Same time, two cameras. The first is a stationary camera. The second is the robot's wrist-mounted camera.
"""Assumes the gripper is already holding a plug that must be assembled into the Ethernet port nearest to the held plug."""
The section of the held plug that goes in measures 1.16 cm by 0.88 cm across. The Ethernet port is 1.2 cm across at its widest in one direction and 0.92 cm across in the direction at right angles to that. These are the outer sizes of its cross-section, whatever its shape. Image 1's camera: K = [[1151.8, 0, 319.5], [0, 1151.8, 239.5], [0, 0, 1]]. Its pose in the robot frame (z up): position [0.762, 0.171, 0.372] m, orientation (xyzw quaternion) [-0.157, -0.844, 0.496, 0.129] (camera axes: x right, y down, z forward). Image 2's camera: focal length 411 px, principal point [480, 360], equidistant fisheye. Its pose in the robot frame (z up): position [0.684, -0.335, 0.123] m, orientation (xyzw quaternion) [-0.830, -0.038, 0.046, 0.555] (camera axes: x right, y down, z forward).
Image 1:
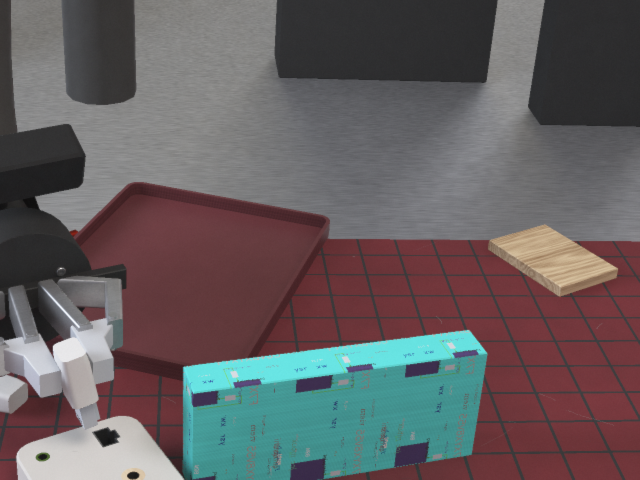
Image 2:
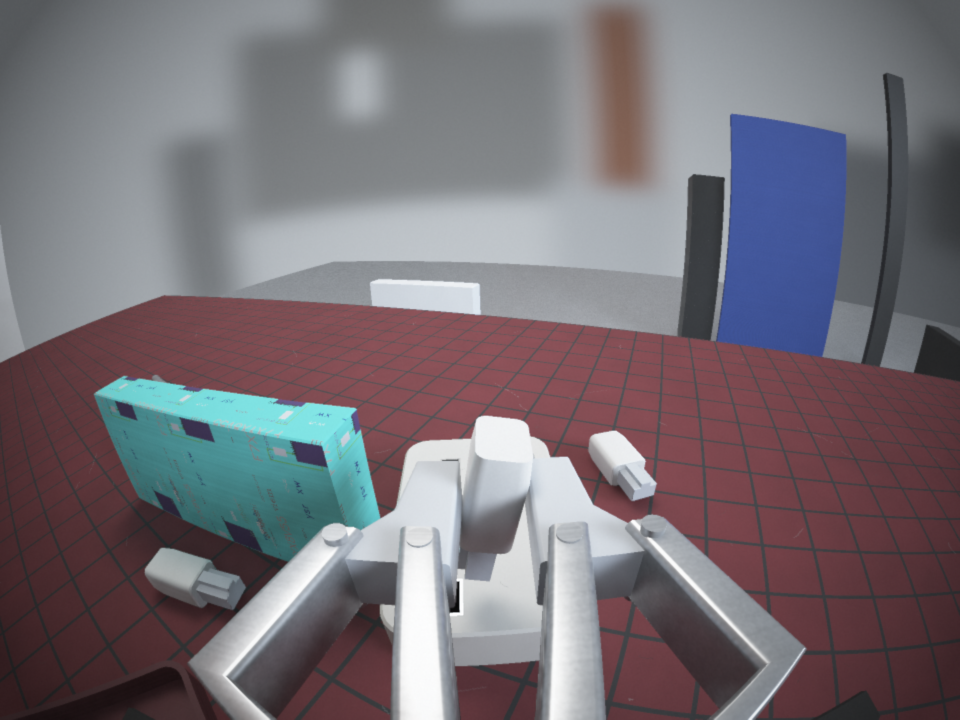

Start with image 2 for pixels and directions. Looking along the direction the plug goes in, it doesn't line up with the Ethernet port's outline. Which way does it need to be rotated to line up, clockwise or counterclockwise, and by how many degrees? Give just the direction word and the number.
counterclockwise 3.2
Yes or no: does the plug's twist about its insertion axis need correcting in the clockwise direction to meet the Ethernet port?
No
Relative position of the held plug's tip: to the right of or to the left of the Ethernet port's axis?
Right
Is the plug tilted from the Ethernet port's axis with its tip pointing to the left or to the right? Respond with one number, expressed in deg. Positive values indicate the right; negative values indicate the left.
-9.4
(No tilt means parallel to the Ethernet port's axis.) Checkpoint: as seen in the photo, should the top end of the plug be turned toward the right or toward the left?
left
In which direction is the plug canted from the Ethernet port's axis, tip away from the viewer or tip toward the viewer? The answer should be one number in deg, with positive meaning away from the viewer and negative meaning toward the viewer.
1.9
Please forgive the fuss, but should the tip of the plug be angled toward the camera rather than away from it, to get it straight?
Yes
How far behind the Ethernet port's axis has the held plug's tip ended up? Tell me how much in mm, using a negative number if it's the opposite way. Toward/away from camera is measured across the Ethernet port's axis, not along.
0.5
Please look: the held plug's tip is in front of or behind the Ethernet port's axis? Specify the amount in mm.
0.5 mm behind
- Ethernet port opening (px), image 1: [105, 437]
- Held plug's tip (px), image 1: [87, 420]
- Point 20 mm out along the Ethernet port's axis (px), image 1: [104, 403]
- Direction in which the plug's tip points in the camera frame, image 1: [0.09, 0.84, 0.53]
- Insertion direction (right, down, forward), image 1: [-0.06, 0.88, 0.47]
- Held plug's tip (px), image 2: [477, 564]
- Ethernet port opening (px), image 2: [447, 596]
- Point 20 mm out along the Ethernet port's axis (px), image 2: [441, 554]
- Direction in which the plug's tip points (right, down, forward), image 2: [-0.13, 0.91, 0.39]
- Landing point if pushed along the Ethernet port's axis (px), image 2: [479, 592]
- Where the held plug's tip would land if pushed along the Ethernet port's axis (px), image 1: [88, 444]
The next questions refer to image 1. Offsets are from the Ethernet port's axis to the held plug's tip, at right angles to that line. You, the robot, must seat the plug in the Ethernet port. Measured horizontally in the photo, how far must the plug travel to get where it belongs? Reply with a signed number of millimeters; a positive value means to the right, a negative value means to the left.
+8.0 mm
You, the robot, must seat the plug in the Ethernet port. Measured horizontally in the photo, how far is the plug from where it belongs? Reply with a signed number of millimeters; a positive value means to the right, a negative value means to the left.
-8.0 mm
